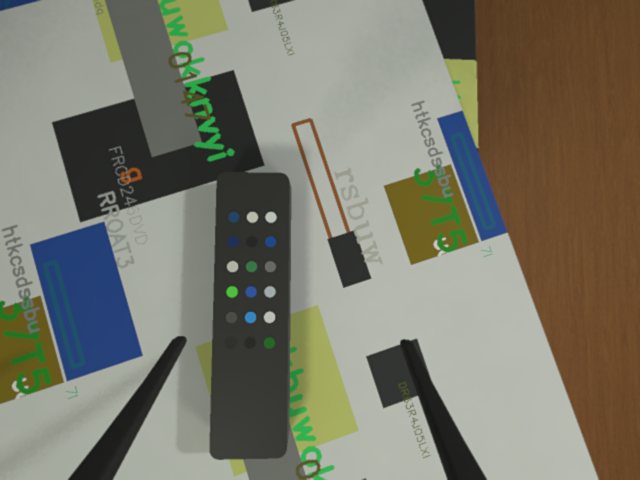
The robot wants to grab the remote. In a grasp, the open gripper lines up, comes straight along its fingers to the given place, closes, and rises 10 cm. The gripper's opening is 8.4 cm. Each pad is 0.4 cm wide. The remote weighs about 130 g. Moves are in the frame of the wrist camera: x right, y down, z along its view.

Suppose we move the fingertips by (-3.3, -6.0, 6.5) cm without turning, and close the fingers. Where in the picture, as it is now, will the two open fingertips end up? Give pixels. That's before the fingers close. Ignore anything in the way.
(184, 205) and (317, 209)

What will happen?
The fingers miss it, and close on air.
